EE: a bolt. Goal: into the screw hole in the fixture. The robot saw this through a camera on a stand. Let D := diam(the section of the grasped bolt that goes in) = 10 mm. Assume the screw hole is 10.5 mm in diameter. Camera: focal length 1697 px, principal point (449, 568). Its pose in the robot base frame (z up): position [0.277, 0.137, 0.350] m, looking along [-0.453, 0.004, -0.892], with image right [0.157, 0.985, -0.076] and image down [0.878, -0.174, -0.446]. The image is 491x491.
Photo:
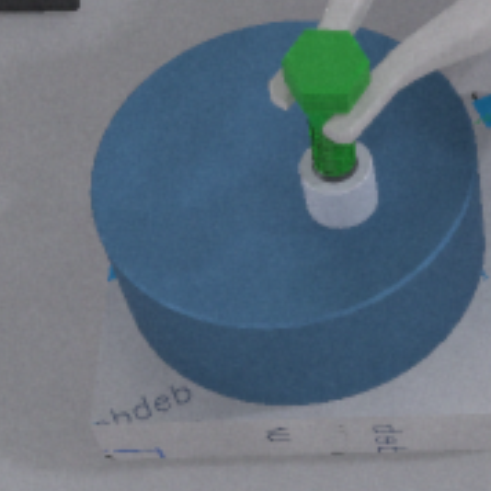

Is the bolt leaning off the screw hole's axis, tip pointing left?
Yes
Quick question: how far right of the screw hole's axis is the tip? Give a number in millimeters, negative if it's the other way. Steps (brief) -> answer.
Tip at (334, 158), screw hole at (335, 164)
Gap along the axis ≈ 1.9 mm
Pushed straight in, it lands at (335, 164)
Its miss has a component of 0.0 px left
Scale that way ≈ 4.46 px/mm
Offset = 0.0 / 4.46 = 0.0 mm
Answer: 0.0
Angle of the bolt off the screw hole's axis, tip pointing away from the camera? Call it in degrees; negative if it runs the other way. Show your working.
If it were straight, the bolt would be seen about 41° from end-on
It's seen about 34° from end-on
Its tail end leans 41 - 34 = 7° closer to the camera, so its tip points farther from the camera
Answer: +7
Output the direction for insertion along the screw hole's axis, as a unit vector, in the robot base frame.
[0.00, 0.00, -1.00]
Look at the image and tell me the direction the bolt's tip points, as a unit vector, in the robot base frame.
[-0.12, -0.07, -0.99]
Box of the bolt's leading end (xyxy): [312, 140, 355, 177]
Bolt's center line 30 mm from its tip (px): (326, 75)
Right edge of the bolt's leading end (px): (355, 155)
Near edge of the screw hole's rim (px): (339, 182)
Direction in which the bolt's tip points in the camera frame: [-0.01, 0.35, 0.94]
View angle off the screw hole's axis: 41 deg
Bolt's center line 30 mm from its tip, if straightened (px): (314, 63)
